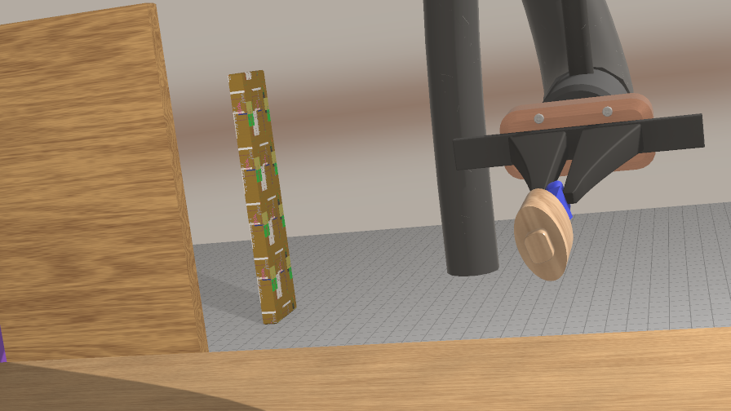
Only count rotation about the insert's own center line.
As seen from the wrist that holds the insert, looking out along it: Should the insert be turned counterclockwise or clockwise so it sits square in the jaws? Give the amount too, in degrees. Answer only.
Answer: counterclockwise, 16°

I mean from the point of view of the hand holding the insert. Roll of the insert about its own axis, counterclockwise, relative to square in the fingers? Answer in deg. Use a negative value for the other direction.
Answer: -16
